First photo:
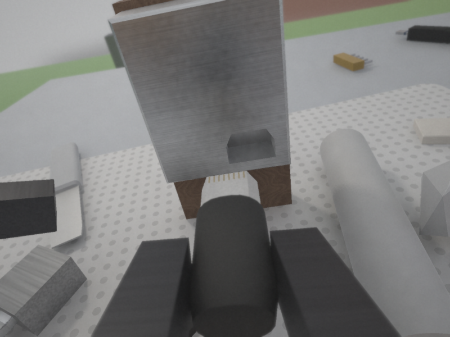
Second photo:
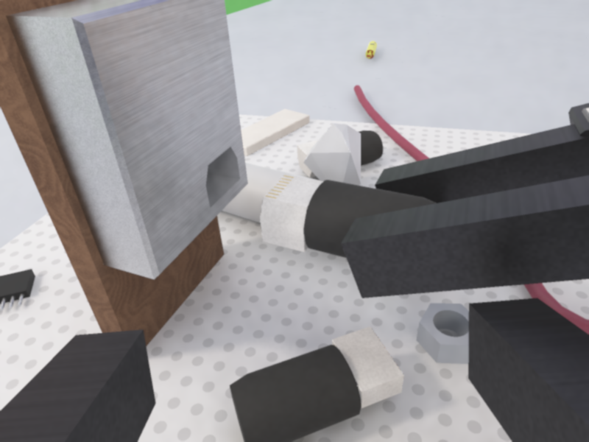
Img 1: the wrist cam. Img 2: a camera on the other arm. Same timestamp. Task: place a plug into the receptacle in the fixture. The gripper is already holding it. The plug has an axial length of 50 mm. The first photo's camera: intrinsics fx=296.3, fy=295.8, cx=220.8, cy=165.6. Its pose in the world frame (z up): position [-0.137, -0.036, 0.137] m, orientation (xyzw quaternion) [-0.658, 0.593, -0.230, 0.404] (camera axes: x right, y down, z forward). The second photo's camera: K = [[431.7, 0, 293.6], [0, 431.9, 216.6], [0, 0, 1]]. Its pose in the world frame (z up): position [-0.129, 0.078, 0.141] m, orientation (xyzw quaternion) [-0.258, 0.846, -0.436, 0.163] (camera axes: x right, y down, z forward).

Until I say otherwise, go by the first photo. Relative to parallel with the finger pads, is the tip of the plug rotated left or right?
right
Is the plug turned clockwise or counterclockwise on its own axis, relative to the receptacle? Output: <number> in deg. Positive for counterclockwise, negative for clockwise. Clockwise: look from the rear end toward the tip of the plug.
1
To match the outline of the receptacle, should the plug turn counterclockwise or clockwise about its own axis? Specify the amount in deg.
1° clockwise
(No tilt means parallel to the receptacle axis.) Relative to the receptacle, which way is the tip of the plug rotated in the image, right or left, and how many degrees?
Right, 2 degrees
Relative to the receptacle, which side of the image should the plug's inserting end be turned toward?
Left
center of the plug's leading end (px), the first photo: (229, 188)
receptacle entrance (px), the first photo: (250, 146)
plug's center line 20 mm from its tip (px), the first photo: (231, 229)
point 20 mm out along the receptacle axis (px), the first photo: (256, 173)
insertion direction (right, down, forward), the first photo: [-0.02, -0.57, 0.82]
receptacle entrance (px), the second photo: (222, 174)
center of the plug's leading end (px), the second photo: (275, 204)
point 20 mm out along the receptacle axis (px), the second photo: (273, 183)
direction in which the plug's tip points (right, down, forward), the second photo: [-0.91, -0.21, 0.36]
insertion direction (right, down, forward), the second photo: [-0.92, -0.18, 0.35]
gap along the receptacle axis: 25.4 mm
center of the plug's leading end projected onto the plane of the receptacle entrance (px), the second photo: (207, 191)
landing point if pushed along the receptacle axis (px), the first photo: (227, 152)
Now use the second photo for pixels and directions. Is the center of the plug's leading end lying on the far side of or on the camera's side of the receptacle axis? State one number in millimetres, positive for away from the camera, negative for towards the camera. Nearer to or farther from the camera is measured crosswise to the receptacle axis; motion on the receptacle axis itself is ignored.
-8.2
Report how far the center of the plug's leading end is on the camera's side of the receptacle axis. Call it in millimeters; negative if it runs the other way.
8.2
